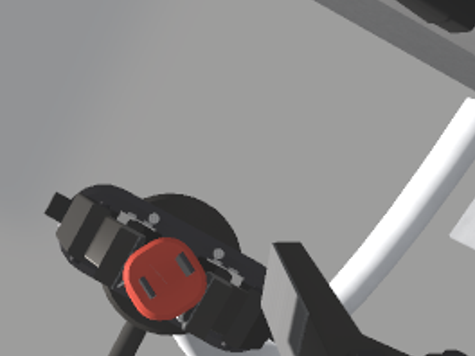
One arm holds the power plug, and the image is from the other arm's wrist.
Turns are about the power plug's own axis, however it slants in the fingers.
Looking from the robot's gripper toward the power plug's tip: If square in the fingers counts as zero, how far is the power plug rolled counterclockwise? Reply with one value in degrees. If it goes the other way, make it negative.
29
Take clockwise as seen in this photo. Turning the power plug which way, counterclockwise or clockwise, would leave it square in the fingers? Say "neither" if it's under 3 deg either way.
counterclockwise
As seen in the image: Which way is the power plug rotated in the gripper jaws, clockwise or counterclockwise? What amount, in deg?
29 deg clockwise
